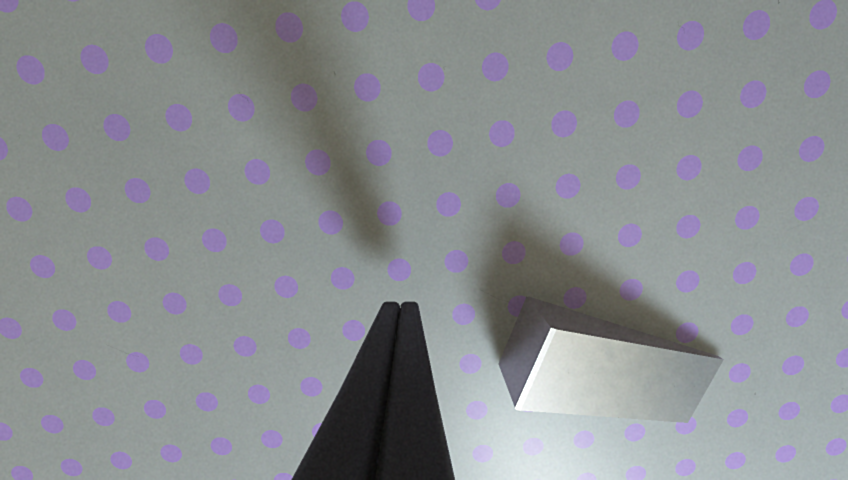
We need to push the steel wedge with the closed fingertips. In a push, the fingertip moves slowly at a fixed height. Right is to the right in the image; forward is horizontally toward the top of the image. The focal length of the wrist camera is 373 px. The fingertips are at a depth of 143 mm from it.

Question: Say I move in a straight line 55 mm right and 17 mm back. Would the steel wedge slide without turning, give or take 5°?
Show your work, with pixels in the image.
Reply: The push goes from (400, 314) to (538, 353).
In the image, it goes mostly right.
The center of mass is at (593, 364). Projected to the push's height, it's at (601, 374).
The push's line passes through the center of mass.
Pushing right, through the center of mass, slides it with almost no turn.
Answer: Yes
